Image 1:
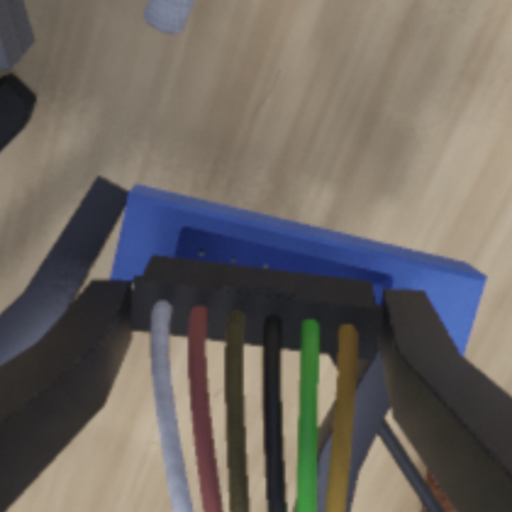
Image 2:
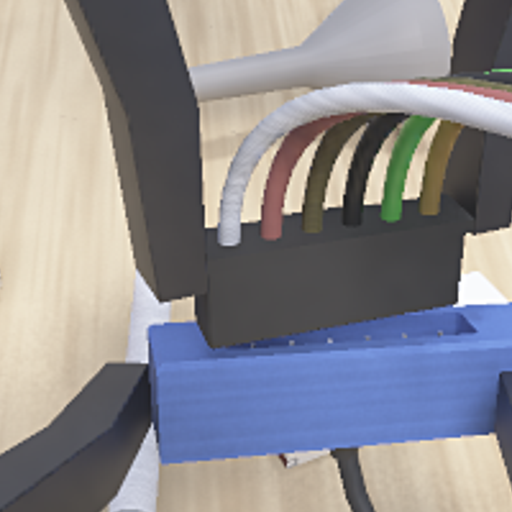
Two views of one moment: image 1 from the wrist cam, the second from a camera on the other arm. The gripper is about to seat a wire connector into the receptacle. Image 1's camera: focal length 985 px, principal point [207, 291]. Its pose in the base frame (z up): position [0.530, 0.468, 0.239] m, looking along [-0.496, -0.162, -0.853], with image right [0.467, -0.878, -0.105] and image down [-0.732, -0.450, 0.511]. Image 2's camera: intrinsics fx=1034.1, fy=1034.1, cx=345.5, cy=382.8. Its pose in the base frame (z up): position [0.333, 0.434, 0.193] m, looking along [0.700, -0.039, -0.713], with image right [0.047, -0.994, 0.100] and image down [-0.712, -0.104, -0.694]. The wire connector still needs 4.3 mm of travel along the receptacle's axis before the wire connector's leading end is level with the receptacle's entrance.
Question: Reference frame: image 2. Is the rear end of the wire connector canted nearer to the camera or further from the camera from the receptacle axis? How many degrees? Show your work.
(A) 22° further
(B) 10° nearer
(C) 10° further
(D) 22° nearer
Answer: If it were straight, the wire connector would be seen about 68° from end-on
It's seen about 58° from end-on
Its rear end leans 68 - 58 = 10° nearer to the camera, so its leading end points further from the camera
So: B
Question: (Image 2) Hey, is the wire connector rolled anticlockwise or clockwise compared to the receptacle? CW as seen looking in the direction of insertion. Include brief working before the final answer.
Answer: Across its leading end, its midline runs from [201, 335] to [447, 291]
Matched to the receptacle, that would run from [198, 326] to [453, 299]
So it's rolled about 7° anticlockwise
So: anticlockwise
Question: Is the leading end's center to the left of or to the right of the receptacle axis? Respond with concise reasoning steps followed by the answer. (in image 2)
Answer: Leading end at [329, 312], receptacle at [349, 330]
Gap along the axis ≈ 4.3 mm
Pushed straight in, it lands at [328, 339]
Its miss has a component of 20.3 px to the left
Scale that way ≈ 6.56 px/mm
Offset = 20.3 / 6.56 = 3.1 mm
So: left
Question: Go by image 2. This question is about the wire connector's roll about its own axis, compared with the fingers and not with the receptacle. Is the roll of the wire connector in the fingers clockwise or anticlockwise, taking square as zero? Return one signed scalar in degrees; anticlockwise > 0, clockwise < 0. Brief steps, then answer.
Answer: Across its leading end, its midline runs from [201, 335] to [447, 291]
Square in the fingers, that would run from [205, 341] to [441, 286]
So it's rolled about 5° clockwise
So: -5
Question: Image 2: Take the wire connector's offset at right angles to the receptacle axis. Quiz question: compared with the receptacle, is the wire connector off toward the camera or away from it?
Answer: Toward it
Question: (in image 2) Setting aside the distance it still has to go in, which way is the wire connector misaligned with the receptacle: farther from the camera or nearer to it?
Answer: Nearer
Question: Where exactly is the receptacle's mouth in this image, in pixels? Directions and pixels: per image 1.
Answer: [282, 274]
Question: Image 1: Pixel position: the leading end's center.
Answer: [258, 290]
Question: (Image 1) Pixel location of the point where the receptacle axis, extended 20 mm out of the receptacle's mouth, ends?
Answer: [291, 297]
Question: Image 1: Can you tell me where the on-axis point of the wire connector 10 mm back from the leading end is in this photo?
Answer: [255, 310]
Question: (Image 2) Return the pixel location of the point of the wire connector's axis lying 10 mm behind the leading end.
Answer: [331, 253]
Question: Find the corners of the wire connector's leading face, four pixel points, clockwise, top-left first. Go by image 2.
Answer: [194, 320], [435, 278], [459, 305], [209, 351]
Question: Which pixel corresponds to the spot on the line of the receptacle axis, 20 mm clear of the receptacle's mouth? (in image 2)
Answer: [354, 203]
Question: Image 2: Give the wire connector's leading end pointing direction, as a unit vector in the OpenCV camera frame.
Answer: [-0.03, 0.81, 0.58]
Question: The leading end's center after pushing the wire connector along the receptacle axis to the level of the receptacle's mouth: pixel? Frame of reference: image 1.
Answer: [257, 285]
